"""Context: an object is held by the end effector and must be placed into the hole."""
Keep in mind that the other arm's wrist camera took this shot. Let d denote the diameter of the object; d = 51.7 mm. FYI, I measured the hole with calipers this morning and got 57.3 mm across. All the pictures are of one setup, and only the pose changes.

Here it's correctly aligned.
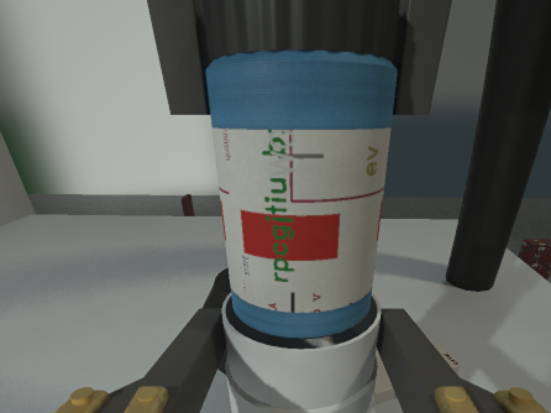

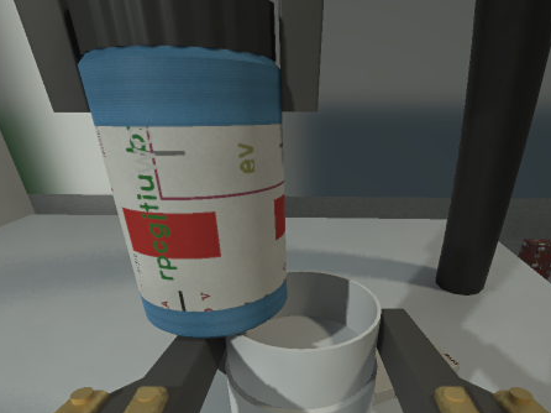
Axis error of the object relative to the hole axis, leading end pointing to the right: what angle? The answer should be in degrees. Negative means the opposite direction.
0

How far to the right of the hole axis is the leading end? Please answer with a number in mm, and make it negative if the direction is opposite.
-30.9
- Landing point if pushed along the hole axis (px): (219, 303)

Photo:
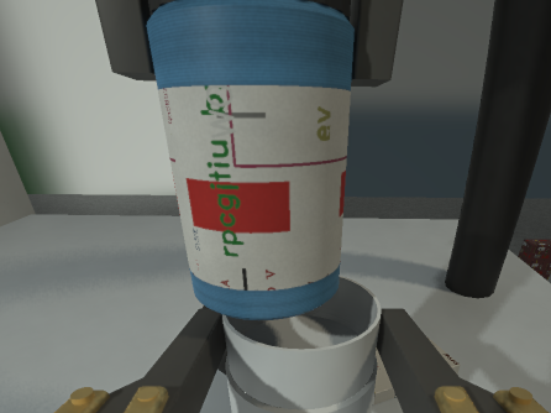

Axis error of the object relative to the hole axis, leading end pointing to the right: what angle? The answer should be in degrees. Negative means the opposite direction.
0

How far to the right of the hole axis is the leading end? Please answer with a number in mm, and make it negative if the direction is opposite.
-12.4
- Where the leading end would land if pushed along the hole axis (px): (268, 305)

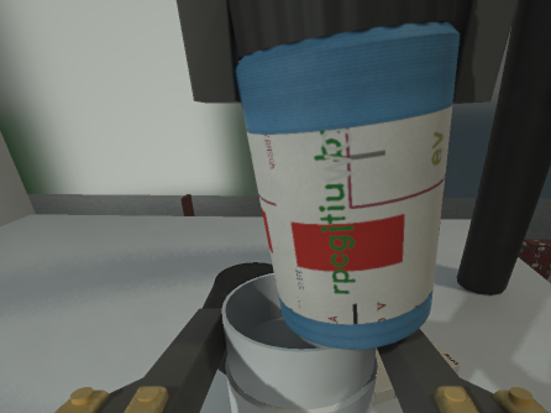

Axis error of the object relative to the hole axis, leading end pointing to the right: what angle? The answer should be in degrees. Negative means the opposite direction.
7

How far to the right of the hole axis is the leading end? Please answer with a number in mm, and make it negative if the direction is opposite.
19.4
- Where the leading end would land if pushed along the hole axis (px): (353, 312)

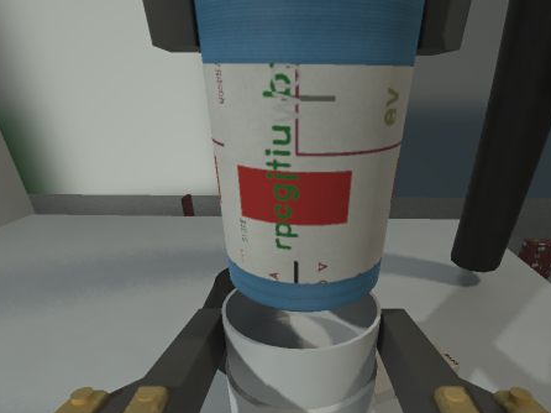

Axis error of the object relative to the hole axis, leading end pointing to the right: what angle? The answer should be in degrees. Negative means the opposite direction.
-1

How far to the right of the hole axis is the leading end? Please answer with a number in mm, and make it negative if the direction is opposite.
1.0
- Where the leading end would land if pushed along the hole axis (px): (303, 306)
